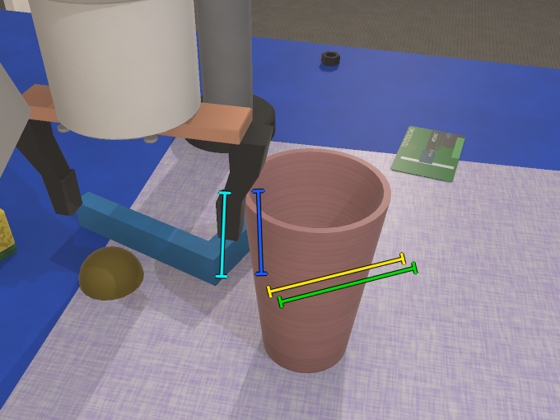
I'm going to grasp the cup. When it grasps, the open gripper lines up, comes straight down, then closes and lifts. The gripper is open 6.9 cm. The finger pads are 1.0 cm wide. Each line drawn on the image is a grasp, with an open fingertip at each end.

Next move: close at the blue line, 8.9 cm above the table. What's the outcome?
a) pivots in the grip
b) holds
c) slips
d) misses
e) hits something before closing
c
